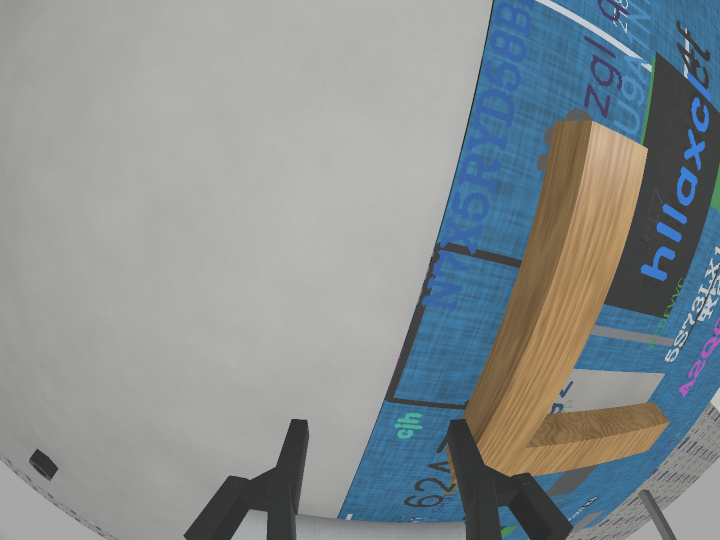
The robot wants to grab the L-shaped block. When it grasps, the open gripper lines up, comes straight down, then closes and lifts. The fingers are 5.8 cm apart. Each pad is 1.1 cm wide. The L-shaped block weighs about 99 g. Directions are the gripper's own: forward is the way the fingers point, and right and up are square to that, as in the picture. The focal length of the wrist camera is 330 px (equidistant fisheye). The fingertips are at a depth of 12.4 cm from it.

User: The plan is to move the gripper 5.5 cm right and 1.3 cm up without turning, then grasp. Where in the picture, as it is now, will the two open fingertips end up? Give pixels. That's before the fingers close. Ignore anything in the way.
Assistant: (445, 406) and (566, 393)

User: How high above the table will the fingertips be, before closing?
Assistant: 1.4 cm

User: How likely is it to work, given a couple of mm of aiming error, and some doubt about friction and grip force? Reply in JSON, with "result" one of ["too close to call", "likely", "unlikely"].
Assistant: {"result": "likely"}
